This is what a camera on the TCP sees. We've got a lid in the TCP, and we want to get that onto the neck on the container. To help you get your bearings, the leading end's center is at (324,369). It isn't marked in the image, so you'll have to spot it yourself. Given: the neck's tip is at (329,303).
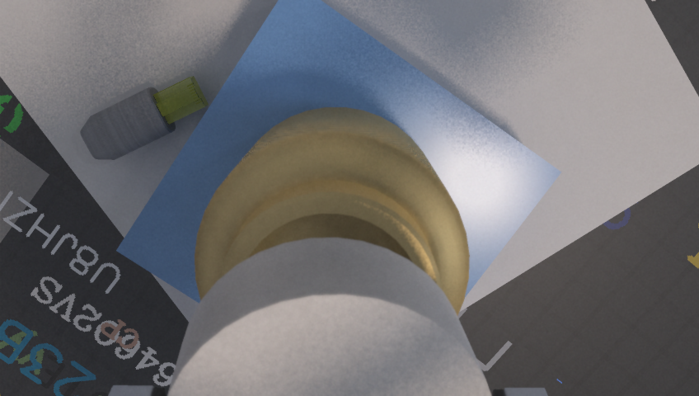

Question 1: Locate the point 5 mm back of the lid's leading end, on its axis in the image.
(325,384)
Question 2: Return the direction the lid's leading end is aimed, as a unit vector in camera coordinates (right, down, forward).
[-0.07, -0.32, 0.94]
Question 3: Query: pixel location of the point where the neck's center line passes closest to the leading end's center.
(326,339)
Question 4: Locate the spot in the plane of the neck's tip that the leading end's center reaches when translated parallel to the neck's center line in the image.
(327,330)
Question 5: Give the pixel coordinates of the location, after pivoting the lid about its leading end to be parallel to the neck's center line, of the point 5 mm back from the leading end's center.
(323,381)
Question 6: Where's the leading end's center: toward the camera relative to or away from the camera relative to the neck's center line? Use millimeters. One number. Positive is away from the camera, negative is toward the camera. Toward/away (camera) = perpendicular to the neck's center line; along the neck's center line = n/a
5.9
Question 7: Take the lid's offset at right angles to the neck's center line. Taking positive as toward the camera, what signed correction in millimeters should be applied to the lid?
+5.9 mm
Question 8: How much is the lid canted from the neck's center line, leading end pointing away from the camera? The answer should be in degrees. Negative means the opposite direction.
-5.7
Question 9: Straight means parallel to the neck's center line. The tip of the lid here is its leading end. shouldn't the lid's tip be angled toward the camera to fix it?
no
